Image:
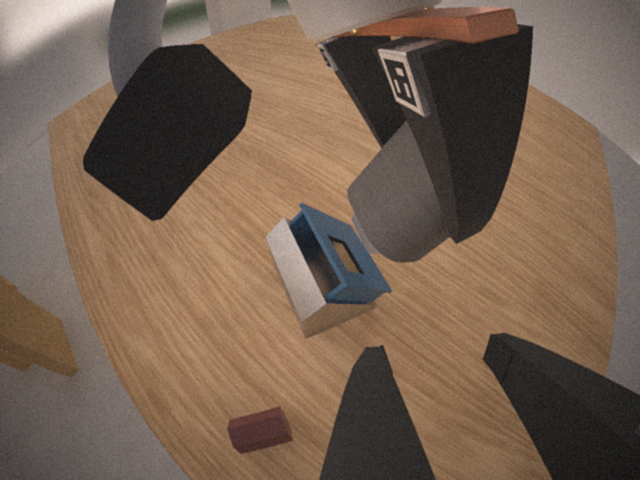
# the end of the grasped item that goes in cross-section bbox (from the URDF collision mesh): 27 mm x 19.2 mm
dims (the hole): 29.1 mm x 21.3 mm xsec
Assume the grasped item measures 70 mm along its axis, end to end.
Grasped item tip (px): (369, 236)
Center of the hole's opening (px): (346, 254)
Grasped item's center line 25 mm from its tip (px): (395, 212)
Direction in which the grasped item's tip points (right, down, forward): [-0.51, 0.56, 0.66]
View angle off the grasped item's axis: 57°
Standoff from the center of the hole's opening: 21.9 mm
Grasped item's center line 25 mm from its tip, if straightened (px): (398, 211)
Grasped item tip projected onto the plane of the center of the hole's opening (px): (345, 258)
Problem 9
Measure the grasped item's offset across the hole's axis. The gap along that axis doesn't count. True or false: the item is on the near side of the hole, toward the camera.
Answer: True
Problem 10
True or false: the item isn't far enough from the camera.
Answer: True
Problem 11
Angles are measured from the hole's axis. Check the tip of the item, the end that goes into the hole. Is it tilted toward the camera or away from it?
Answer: Away from it
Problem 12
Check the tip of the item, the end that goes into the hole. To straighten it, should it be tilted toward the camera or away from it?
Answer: Toward the camera
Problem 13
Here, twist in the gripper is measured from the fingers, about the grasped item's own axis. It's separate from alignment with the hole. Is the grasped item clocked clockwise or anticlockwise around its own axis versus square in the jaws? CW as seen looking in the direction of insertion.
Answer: Anticlockwise
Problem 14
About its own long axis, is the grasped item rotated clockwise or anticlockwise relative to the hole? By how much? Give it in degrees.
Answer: 0°
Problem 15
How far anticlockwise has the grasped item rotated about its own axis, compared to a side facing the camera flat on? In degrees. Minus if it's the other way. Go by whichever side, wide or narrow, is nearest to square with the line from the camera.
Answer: -29
